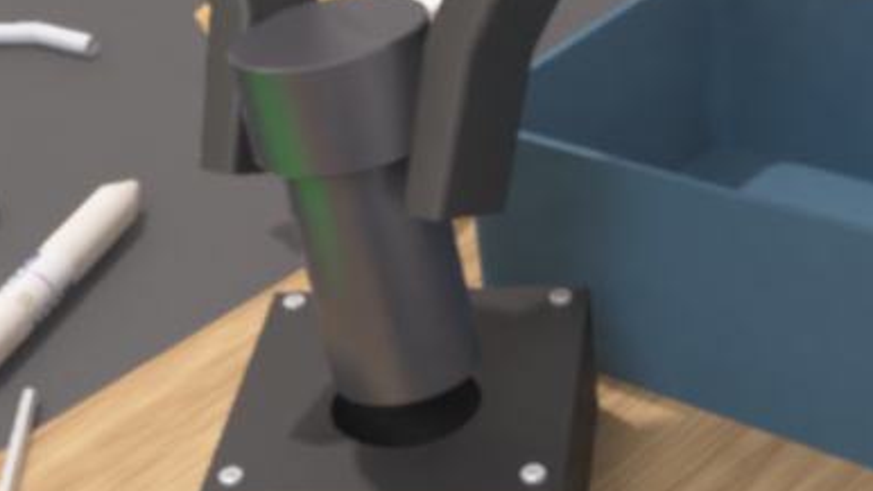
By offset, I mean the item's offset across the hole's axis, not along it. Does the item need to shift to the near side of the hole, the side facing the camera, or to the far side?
far
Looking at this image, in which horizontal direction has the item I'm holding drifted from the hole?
To the right.
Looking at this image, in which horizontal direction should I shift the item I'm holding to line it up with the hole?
To the left.
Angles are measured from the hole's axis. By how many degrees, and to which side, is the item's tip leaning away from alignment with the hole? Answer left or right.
5 degrees, right
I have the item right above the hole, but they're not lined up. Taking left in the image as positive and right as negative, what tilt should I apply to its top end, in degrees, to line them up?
-5°
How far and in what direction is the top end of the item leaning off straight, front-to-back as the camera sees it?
5° away from the camera
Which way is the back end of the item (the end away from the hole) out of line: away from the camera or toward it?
Away from the camera
